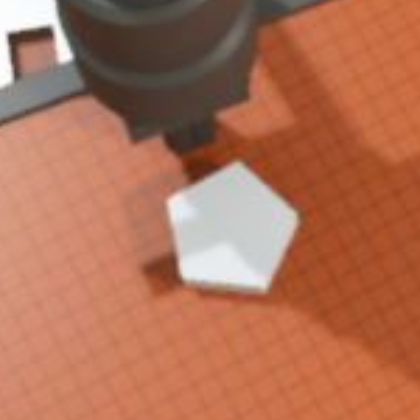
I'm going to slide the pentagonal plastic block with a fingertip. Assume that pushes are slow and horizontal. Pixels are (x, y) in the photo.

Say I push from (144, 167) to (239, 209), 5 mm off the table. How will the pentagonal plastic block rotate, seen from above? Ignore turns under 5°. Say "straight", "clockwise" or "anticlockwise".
clockwise
